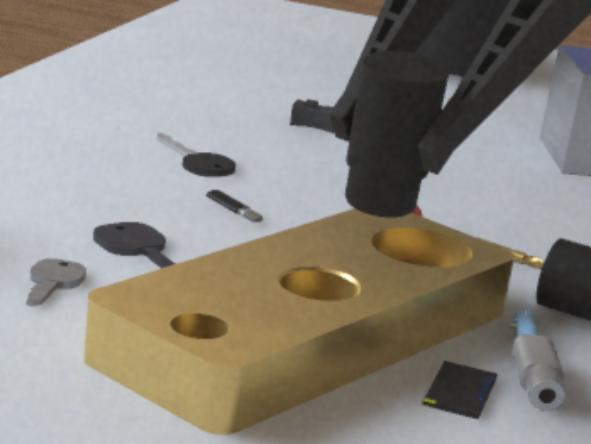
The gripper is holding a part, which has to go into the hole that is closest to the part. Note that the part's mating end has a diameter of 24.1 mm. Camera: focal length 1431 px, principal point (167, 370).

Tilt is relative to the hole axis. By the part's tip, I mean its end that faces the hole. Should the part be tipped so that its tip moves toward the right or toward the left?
Its tip should move toward the right.
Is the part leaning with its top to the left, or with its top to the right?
Top to the right
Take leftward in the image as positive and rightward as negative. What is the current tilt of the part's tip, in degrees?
2°
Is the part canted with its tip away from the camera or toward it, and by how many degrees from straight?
Tip away from the camera, 5°
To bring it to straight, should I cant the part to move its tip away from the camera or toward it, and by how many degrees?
Tip toward the camera, 5°
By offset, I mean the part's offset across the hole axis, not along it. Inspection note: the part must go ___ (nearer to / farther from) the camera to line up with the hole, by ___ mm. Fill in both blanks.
Farther from, 9 mm
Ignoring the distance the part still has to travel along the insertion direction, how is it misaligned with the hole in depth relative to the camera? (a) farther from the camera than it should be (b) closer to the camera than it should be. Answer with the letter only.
b
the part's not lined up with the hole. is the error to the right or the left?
to the right
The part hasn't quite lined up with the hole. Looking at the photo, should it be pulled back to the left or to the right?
It should be pulled back to the left.
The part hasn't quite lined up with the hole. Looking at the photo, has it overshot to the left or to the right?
It has overshot to the right.
